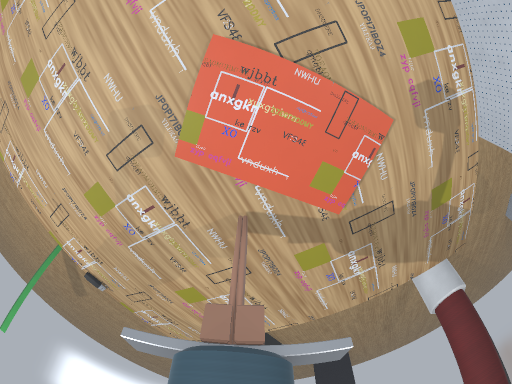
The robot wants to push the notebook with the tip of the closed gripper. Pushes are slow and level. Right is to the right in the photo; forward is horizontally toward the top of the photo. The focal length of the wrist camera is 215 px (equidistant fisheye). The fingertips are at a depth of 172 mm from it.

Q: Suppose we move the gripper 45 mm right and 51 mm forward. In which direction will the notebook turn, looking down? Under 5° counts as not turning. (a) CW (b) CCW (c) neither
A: b

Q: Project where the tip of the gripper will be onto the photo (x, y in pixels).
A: (306, 167)

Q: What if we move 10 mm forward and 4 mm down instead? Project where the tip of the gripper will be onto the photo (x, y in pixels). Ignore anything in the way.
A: (242, 212)

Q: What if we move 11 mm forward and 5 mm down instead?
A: (243, 211)
